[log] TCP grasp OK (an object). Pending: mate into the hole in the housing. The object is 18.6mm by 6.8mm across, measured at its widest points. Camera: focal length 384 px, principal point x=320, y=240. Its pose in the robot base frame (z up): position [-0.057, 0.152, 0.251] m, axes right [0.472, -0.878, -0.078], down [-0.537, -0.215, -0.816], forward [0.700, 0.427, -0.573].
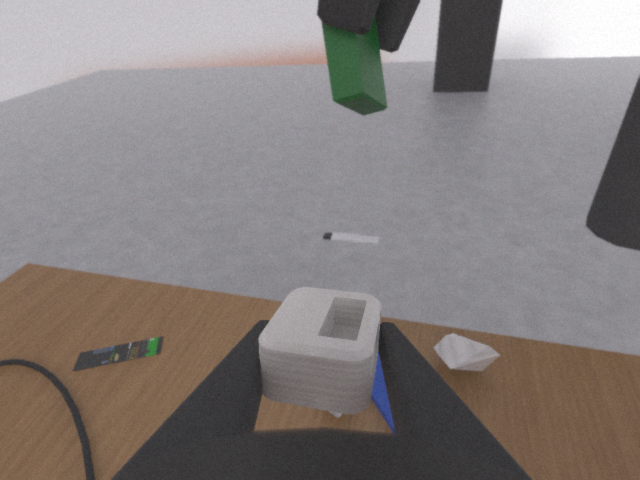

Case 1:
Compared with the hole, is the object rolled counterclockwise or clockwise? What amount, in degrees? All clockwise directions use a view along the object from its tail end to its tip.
Clockwise, 11°
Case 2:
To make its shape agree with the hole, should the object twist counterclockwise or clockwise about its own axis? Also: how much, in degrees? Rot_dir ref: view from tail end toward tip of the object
Counterclockwise, 11°
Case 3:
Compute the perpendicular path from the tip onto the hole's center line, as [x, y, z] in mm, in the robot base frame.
[-4.0, 1.1, 1.2]
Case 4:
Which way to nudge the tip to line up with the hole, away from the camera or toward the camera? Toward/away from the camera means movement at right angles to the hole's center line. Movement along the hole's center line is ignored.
Toward
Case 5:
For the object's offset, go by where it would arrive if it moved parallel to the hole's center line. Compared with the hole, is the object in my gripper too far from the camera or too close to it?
It's too far from the camera.
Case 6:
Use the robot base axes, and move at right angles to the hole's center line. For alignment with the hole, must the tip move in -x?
Yes
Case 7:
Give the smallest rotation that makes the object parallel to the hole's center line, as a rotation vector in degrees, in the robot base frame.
[14, -7, -4]
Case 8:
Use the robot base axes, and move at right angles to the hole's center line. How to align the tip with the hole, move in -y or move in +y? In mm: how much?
+y, 1.1 mm
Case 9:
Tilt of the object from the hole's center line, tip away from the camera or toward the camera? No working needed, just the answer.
Toward
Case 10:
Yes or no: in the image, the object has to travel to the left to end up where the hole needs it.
Yes
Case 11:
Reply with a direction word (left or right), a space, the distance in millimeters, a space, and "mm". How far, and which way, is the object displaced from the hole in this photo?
right 2.6 mm
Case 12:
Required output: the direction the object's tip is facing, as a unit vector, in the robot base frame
[-0.40, -0.31, -0.86]
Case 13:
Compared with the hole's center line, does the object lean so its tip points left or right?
Right
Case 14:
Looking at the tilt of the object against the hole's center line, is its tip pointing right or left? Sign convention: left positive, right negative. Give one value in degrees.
-10
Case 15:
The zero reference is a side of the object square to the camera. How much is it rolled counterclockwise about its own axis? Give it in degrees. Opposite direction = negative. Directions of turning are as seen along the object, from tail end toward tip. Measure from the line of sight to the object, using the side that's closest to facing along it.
-17
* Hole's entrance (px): x=344, y=316
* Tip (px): x=362, y=107
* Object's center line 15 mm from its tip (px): x=353, y=39
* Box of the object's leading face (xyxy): [337, 96, 384, 115]
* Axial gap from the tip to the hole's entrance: 51.8 mm
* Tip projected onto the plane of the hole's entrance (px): x=354, y=310
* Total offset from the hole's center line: 4.3 mm
